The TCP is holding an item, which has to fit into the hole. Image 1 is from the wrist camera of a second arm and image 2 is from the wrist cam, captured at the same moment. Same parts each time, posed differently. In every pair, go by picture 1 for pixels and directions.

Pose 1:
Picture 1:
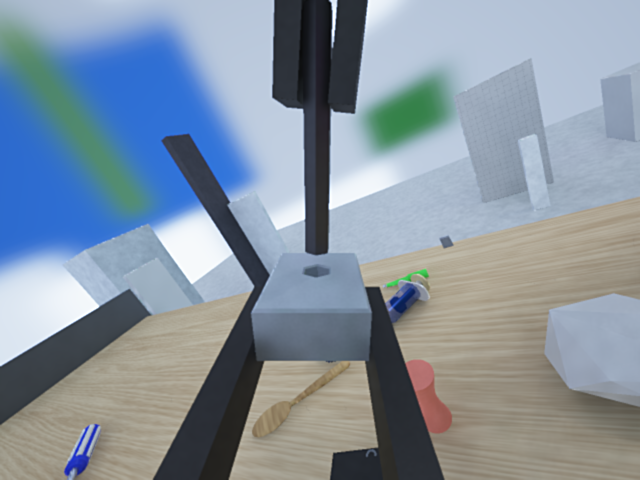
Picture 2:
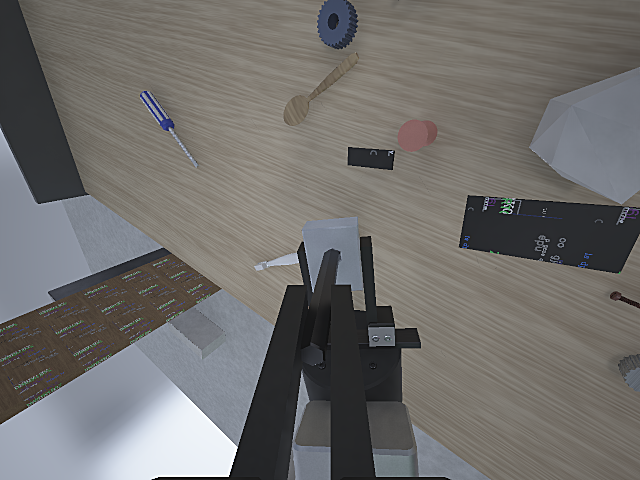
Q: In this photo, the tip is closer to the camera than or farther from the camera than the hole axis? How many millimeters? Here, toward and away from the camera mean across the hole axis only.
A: farther, 3.0 mm

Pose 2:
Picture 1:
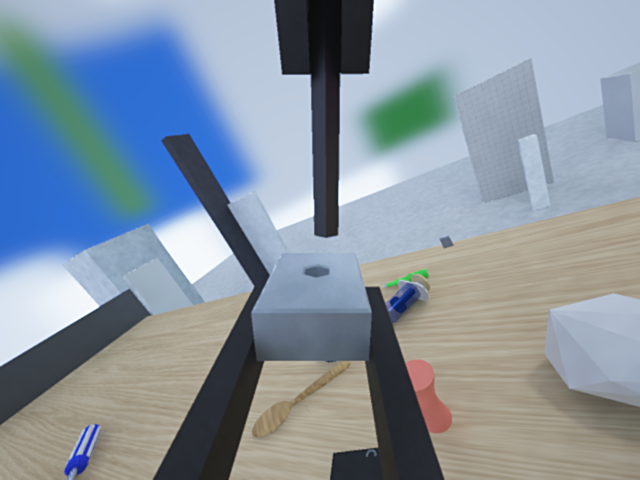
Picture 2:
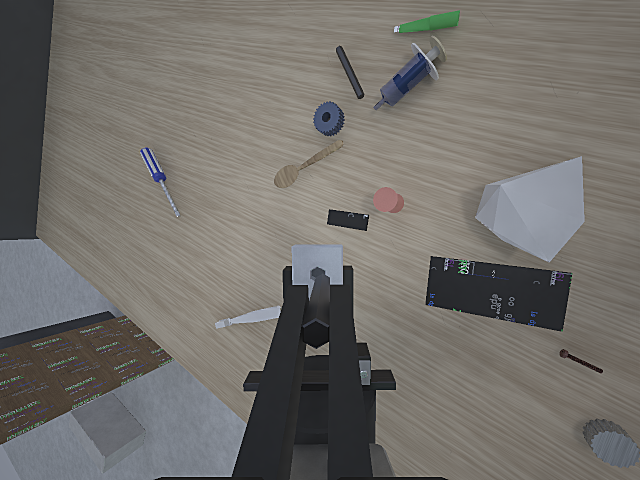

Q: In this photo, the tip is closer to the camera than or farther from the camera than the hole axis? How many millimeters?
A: closer, 1.1 mm

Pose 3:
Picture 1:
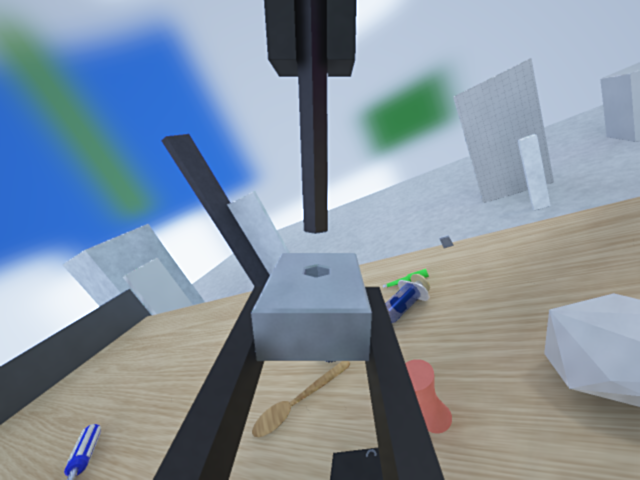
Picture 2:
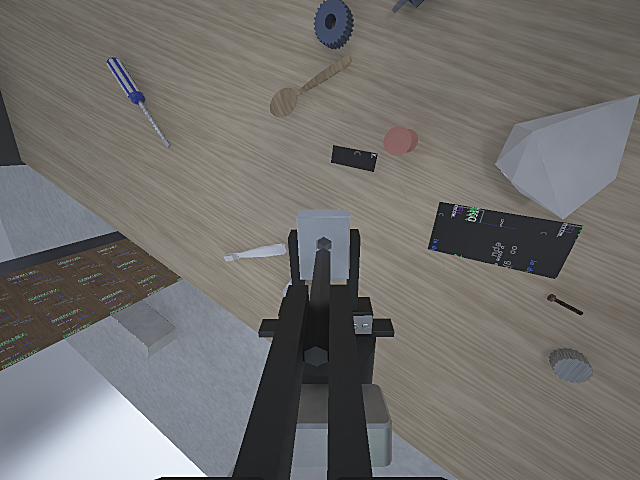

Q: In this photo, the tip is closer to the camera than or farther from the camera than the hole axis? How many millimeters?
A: 0.0 mm

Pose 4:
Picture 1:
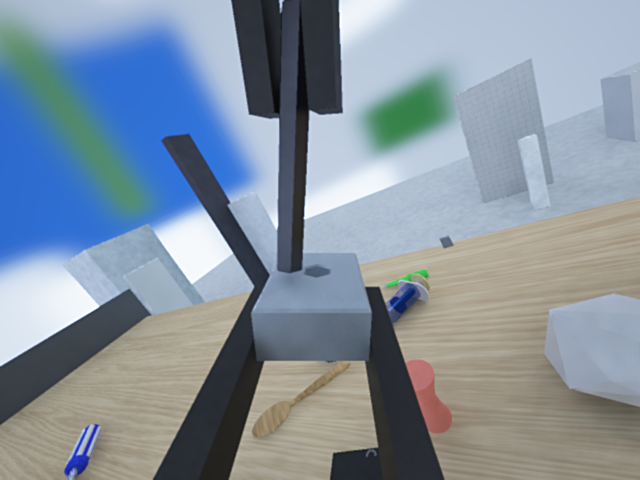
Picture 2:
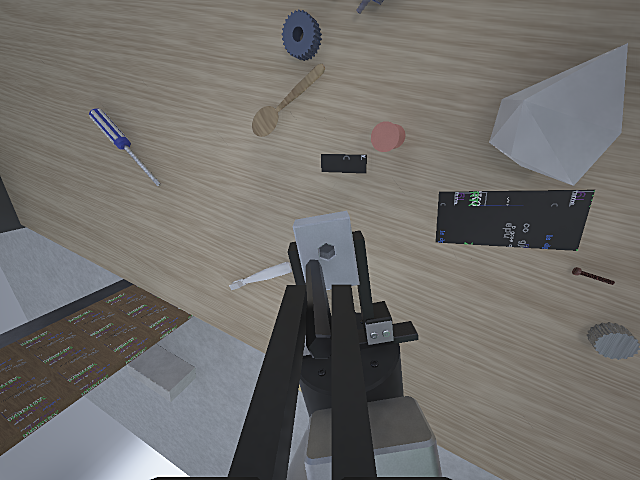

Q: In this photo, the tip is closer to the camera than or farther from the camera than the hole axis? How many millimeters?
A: closer, 4.5 mm

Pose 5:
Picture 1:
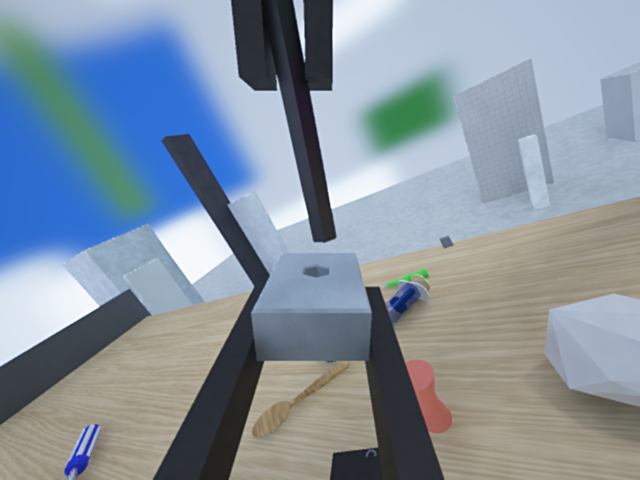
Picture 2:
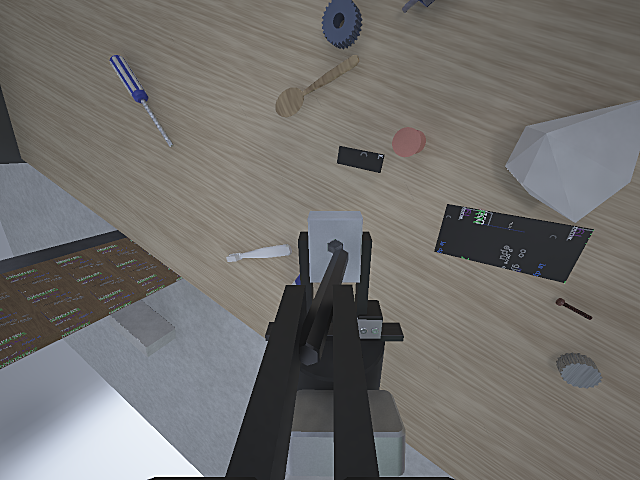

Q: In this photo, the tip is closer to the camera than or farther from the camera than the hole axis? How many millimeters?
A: 0.0 mm
